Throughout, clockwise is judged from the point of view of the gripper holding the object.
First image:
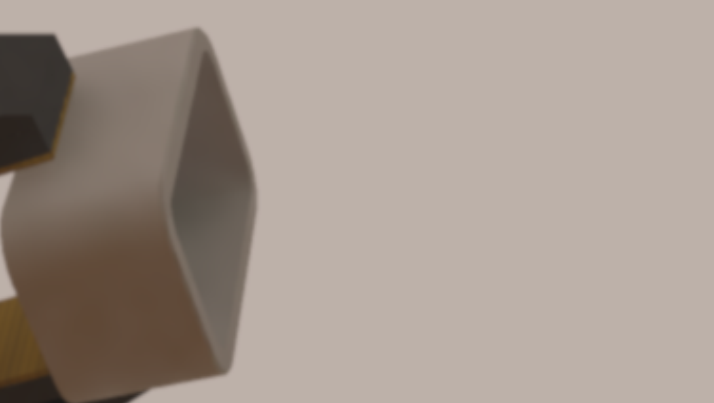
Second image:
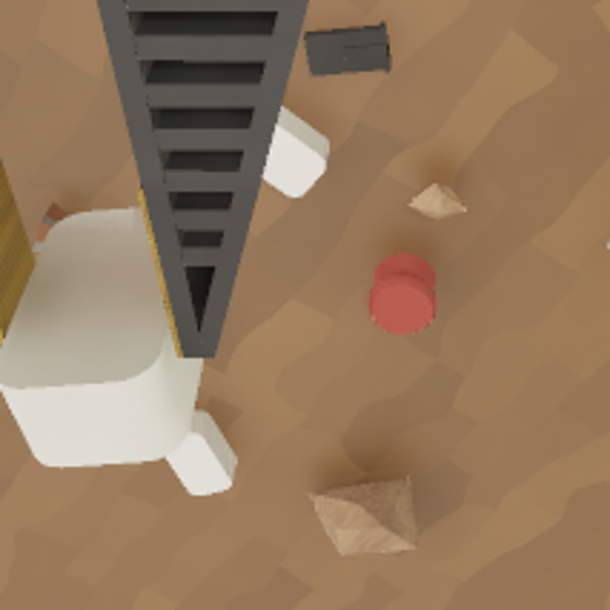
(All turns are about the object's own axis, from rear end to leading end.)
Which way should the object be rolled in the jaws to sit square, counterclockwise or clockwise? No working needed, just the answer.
Clockwise
